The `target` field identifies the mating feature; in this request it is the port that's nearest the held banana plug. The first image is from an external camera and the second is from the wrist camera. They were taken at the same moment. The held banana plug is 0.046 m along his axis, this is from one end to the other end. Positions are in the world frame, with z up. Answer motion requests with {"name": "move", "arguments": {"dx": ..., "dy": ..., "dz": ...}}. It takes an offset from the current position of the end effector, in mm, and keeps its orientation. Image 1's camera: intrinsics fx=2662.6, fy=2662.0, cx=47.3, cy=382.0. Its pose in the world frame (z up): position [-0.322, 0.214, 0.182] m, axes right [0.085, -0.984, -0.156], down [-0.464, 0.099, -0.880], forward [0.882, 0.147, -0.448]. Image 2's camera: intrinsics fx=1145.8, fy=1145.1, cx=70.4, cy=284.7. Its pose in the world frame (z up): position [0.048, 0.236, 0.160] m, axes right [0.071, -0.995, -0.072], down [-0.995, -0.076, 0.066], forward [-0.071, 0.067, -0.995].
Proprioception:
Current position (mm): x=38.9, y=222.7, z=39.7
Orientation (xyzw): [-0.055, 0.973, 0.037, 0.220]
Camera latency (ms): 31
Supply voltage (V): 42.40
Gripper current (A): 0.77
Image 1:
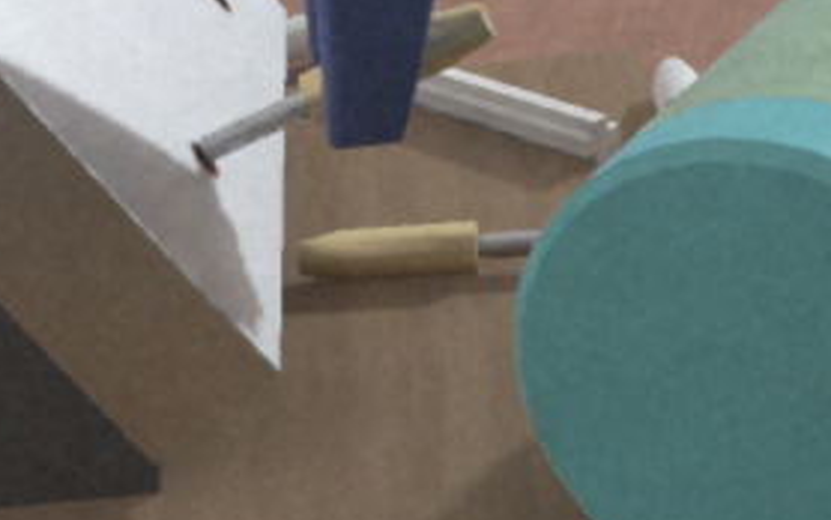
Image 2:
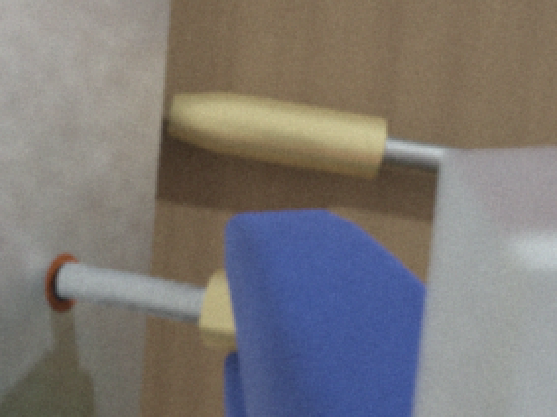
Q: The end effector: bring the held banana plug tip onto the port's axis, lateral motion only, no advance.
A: {"name": "move", "arguments": {"dx": -0.5, "dy": -0.6, "dz": -0.9}}
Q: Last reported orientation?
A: [-0.055, 0.973, 0.037, 0.220]
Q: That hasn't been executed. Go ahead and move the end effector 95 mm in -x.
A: {"name": "move", "arguments": {"dx": -95.0, "dy": 0.0, "dz": 0.0}}
